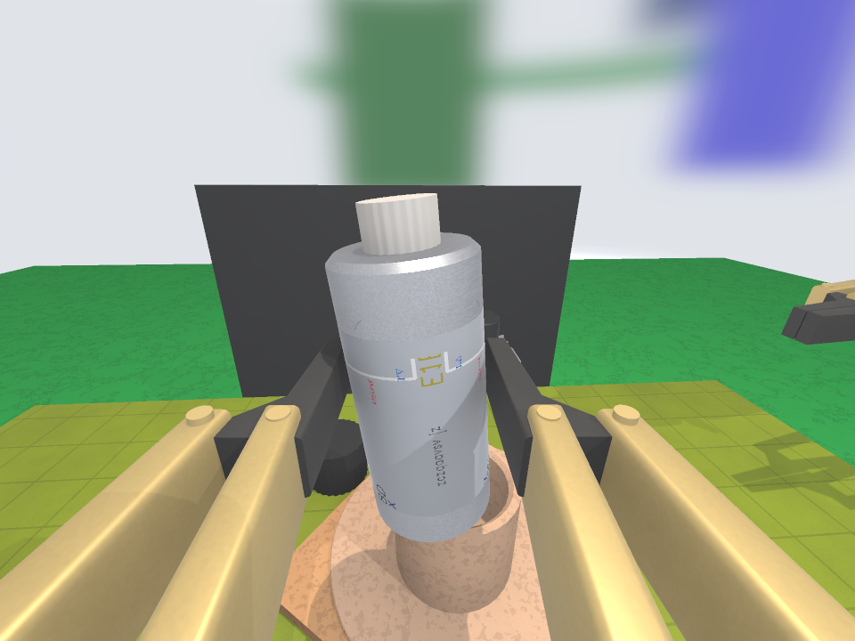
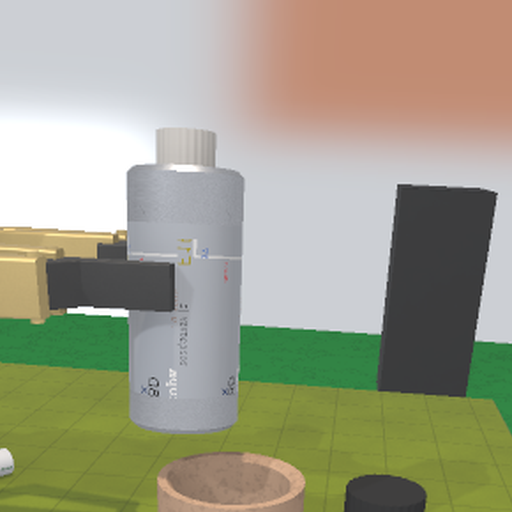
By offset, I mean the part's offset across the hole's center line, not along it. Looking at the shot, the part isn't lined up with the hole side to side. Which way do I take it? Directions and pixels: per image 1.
Right
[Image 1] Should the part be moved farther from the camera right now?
Yes
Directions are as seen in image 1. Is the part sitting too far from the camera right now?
No
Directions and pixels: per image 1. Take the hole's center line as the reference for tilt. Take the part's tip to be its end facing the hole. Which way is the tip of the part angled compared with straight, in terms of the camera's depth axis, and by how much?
Away from the camera, 2°
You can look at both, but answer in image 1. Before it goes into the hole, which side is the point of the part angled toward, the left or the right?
It's angled toward the right.
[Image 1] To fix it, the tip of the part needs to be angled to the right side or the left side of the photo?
It needs to be angled to the left side.
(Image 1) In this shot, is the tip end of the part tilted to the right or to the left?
It's tilted to the right.
